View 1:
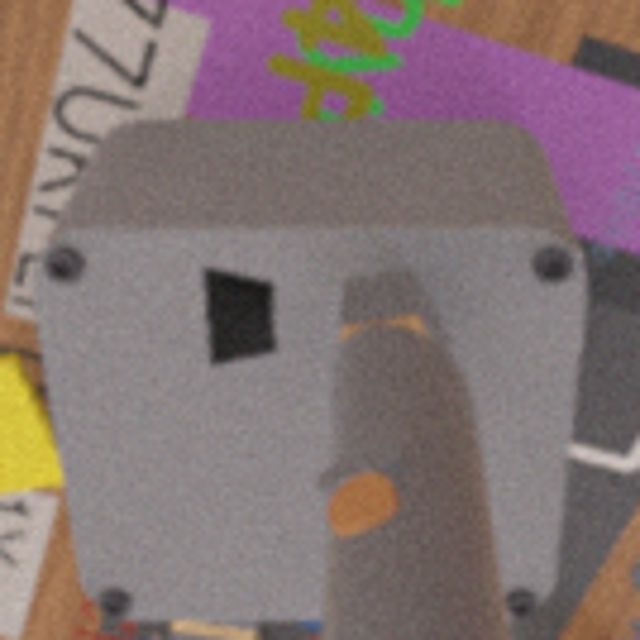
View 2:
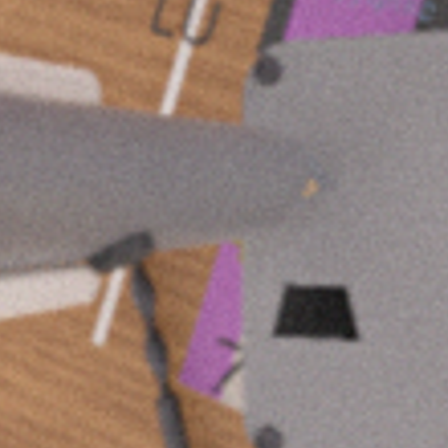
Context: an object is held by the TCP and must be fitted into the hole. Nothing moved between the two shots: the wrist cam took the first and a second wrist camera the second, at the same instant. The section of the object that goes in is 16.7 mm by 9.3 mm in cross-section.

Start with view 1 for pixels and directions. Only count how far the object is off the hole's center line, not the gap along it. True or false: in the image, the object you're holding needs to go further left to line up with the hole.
True

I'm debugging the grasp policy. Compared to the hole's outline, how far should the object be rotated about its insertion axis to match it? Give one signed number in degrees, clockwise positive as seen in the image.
26.4°

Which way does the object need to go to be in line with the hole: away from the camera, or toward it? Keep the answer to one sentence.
It needs to go away from the camera.

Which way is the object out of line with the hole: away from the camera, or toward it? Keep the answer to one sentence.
It is out of line toward the camera.

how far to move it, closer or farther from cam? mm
farther, 4.7 mm
